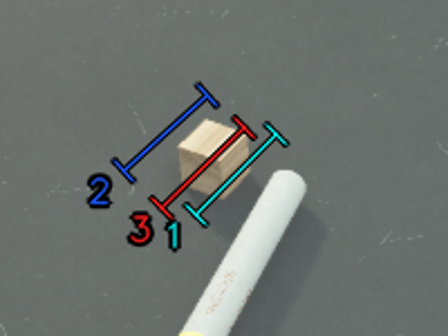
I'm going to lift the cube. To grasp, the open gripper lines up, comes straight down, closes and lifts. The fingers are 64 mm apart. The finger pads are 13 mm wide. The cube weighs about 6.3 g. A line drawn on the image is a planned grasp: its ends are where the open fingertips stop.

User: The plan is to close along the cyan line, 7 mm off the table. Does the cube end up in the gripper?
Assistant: Yes
